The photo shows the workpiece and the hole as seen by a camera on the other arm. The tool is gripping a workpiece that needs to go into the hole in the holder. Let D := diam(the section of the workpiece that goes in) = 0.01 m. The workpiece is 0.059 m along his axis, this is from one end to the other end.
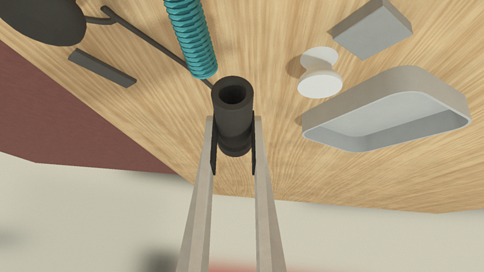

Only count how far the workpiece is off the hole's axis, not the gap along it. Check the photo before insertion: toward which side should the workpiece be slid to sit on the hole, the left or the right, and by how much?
The right, 9 mm
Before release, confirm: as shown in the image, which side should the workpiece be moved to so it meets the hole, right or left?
Right
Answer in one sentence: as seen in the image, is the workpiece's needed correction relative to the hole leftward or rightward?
Its needed correction is rightward.
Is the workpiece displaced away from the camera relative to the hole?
Yes
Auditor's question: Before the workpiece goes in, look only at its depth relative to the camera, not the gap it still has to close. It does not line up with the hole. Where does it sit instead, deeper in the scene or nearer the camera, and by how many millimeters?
Deeper in the scene, 2 mm
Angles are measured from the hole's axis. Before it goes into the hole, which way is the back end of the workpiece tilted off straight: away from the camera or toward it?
The back end is tilted 12° away from the camera.
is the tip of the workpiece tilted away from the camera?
no
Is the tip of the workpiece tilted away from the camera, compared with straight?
No
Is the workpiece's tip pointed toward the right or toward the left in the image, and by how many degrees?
Toward the right, 6°
